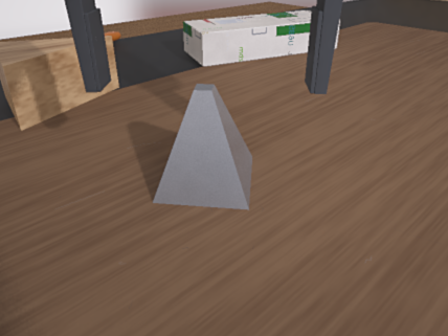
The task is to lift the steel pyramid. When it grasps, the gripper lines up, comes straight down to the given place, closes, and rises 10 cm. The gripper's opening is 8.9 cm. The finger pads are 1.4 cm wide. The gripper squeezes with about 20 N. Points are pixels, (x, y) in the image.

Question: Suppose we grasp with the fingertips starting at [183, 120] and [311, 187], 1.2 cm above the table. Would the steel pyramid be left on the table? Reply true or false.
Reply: true
